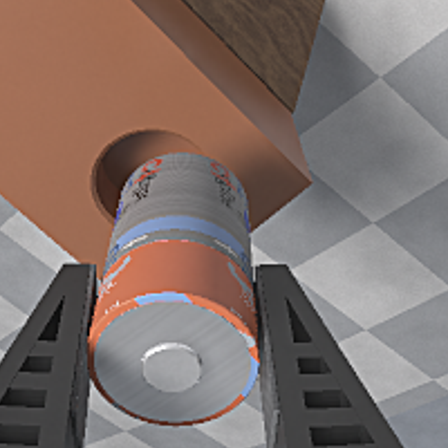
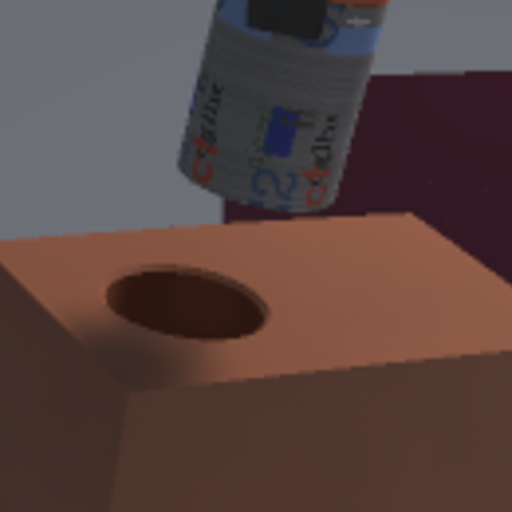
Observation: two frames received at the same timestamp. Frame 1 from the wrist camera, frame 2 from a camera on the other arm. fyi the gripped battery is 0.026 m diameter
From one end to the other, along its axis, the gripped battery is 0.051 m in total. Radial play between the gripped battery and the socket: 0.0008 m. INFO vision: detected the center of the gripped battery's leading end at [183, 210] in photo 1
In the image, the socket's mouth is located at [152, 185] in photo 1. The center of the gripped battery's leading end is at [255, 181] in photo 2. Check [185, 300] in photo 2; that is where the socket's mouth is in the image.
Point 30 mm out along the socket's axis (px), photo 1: [148, 255]
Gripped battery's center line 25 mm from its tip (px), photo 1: [178, 276]
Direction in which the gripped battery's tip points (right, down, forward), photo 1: [0.02, -0.31, 0.95]
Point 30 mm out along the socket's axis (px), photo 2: [216, 137]
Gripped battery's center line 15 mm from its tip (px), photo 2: [278, 95]
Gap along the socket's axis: 26.8 mm
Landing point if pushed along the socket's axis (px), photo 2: [225, 329]
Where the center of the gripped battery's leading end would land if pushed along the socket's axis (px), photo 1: [183, 152]
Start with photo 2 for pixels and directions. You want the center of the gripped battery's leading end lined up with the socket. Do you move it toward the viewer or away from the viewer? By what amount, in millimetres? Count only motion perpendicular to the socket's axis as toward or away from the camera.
8.4 mm away
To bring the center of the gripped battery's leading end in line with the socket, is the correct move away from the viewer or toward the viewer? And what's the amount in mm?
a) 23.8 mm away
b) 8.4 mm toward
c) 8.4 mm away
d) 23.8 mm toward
c
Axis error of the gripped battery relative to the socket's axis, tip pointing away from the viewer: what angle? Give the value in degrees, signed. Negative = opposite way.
-2
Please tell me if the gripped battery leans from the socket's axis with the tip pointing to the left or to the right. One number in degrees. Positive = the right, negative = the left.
-2
